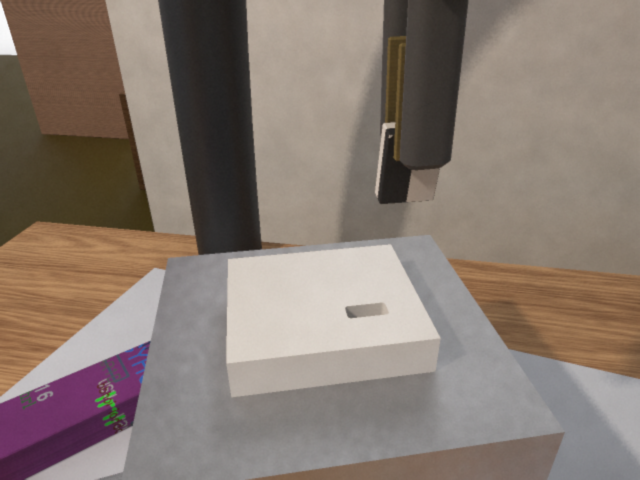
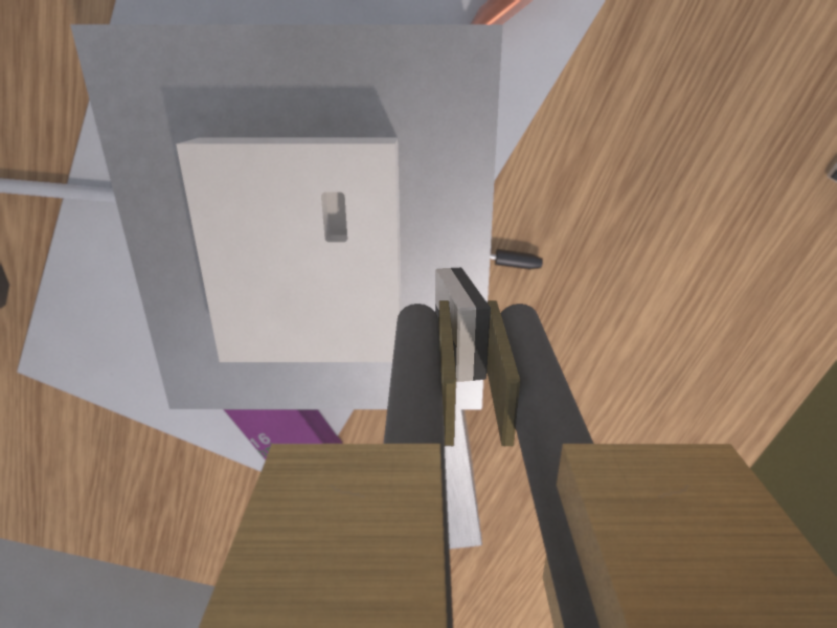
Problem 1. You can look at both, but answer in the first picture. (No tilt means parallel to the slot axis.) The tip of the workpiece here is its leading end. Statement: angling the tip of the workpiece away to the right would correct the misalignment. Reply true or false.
true

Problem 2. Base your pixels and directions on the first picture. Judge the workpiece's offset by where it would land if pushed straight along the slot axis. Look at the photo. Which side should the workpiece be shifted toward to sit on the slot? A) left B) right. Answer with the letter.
A

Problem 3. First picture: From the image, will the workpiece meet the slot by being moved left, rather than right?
Yes

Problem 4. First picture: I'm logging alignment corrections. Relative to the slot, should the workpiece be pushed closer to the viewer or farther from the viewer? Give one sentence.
It should be pushed farther from the viewer.

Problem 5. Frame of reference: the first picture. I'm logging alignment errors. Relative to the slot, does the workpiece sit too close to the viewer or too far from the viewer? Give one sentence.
It sits too close to the viewer.

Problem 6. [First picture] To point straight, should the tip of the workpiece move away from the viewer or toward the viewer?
toward
